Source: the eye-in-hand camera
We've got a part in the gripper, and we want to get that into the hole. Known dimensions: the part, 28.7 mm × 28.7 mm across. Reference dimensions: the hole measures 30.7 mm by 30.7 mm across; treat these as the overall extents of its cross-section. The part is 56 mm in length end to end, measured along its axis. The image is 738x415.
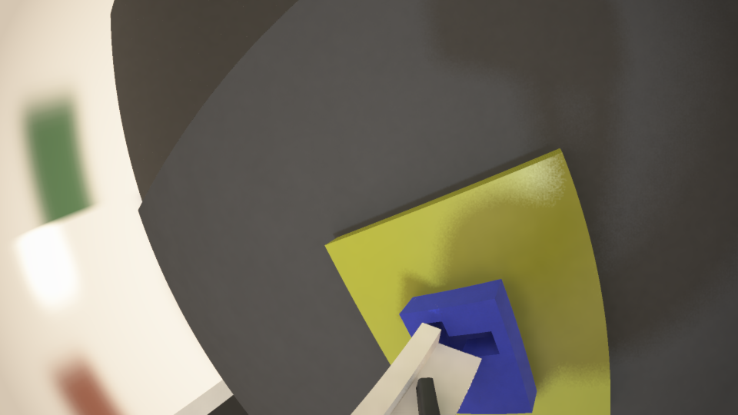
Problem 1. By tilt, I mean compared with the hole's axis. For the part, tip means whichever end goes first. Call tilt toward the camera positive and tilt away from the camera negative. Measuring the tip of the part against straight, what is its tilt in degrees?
+2°
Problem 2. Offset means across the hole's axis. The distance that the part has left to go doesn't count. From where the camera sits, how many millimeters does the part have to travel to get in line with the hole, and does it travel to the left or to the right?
4.2 mm, to the right
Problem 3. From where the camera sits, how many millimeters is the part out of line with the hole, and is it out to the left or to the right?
4.2 mm, to the left
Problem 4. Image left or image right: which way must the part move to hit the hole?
Image right
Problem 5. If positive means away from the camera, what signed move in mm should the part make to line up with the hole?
-3.0 mm
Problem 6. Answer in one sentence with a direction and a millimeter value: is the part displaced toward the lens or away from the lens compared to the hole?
It is displaced 3.0 mm away from the lens.
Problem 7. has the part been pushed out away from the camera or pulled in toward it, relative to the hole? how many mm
pushed out away from the camera, 3.0 mm
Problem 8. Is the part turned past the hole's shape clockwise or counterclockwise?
clockwise
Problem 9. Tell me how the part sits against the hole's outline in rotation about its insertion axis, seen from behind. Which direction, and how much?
Clockwise, 32 degrees
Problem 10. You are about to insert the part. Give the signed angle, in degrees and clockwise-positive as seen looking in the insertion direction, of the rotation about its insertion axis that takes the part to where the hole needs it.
-32°
